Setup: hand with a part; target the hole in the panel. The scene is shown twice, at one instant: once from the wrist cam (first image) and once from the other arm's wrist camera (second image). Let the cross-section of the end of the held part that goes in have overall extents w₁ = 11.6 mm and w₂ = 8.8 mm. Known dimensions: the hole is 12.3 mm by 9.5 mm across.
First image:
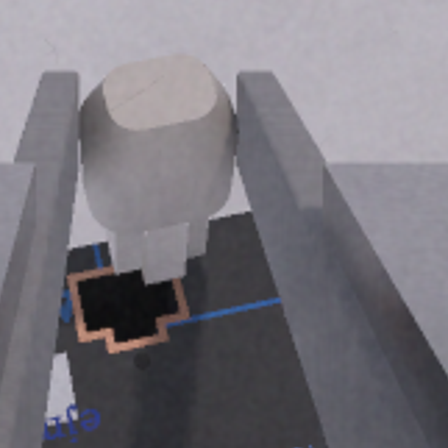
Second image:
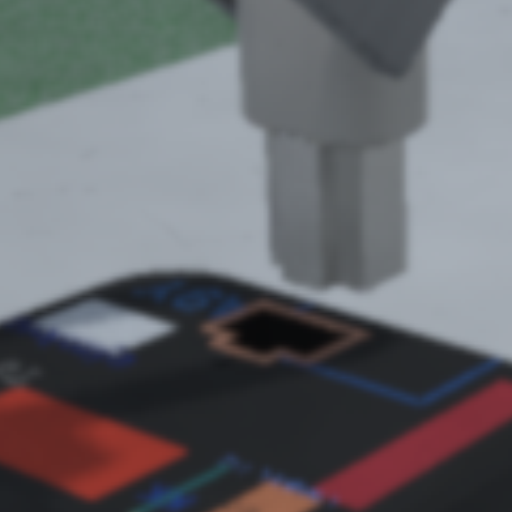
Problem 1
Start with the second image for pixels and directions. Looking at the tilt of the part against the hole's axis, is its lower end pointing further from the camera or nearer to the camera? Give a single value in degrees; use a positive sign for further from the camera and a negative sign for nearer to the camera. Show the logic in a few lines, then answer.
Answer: If it were straight, the part would be seen about 69° from end-on
It's seen about 67° from end-on
Its upper end leans 69 - 67 = 2° nearer to the camera, so its lower end points further from the camera
Answer: 2
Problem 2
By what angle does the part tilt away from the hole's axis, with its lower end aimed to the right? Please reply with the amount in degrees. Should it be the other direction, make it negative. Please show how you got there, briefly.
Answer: Lower end at (338,269)
20 mm back along its center line: (333,69)
If it were straight, that would be at (333,67)
The difference has a component of 0.1 px to the left
At about 10.92 px/mm, that's 0.1 / 10.92 = 0.0 mm
Its upper end leans asin(0.0 / 20) = 0° that way
Answer: 0
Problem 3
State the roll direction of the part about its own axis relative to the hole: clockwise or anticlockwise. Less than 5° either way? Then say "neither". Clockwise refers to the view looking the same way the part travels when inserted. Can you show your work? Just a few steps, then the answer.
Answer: Across its lower end, its midline runs from (292,255) to (385,283)
Matched to the hole, that would run from (293,254) to (385,284)
So it's rolled about 1° anticlockwise
Answer: neither
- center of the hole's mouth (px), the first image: (127,296)
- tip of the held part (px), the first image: (154,241)
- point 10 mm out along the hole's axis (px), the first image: (124,259)
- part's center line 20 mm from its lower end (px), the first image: (157,159)
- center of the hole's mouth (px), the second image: (283,331)
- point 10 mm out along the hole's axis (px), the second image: (280,236)
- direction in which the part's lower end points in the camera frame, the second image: [-0.03, 0.90, 0.43]
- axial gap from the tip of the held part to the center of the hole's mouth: 6.6 mm
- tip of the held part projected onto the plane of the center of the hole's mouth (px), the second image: (340,331)
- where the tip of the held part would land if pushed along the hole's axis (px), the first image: (155,266)
